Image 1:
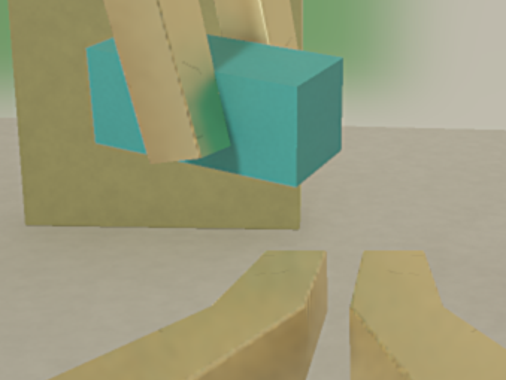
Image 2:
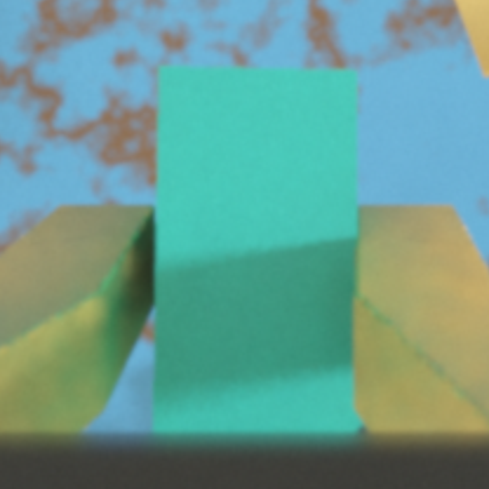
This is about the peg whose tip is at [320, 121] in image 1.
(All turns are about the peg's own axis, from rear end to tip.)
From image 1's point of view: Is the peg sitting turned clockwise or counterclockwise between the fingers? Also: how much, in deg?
Counterclockwise, 8 degrees
